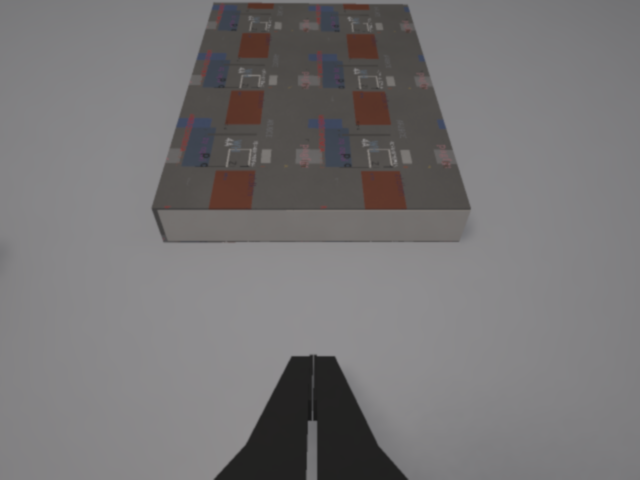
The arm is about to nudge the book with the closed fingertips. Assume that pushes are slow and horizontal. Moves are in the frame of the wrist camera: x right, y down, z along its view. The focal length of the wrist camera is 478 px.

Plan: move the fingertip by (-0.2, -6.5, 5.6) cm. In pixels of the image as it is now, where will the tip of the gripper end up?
(311, 180)

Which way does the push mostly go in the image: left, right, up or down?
up

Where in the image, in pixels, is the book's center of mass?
(311, 97)

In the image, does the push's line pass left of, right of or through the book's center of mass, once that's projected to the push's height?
Through it

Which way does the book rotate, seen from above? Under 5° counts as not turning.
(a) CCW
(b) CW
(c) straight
c

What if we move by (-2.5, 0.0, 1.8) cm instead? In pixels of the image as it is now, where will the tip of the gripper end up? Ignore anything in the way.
(244, 349)

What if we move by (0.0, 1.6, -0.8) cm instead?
(312, 425)
